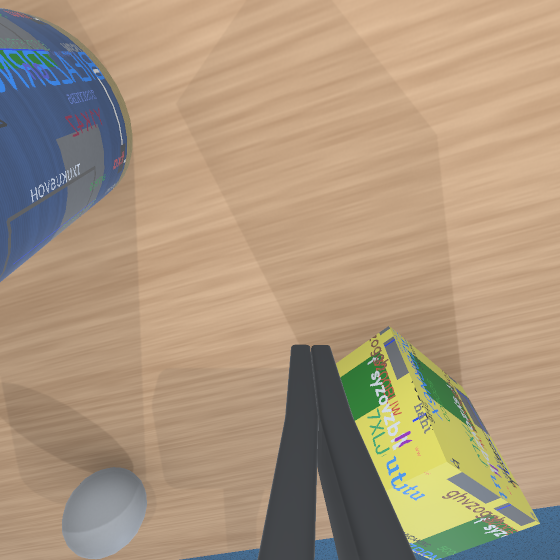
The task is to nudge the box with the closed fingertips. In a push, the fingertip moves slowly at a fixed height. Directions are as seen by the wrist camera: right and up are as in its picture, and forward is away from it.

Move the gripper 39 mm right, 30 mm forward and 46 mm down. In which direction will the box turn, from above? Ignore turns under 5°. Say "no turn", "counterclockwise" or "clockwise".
no turn
